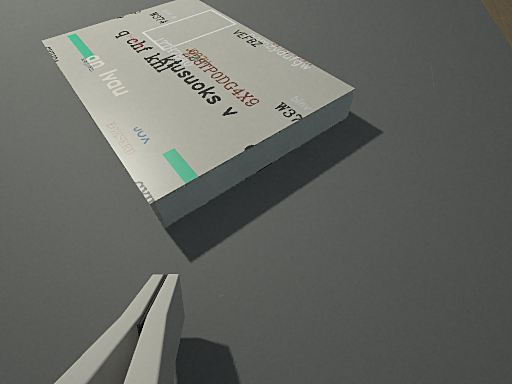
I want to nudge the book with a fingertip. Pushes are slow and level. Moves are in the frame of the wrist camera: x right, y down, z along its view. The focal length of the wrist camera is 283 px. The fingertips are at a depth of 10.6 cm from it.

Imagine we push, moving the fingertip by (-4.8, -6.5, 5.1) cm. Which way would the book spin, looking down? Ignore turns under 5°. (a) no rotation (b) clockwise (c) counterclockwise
a

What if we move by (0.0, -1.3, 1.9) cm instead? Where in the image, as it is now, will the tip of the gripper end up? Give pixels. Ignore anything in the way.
(182, 251)
